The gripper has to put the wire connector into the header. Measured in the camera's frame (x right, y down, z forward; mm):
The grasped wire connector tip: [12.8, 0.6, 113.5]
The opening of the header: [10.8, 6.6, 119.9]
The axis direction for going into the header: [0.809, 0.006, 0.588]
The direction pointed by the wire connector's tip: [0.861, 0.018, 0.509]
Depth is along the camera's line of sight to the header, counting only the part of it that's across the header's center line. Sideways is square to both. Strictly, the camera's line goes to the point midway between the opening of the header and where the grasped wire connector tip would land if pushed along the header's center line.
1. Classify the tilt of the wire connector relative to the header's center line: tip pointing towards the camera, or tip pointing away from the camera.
Towards

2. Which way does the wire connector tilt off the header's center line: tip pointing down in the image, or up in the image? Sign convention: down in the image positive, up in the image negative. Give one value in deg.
0.8

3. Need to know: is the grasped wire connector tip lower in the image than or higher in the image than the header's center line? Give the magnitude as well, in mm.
Higher, 6 mm

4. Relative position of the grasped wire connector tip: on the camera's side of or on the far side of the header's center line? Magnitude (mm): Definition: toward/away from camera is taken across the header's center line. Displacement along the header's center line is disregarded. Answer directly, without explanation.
Camera's side, 7 mm
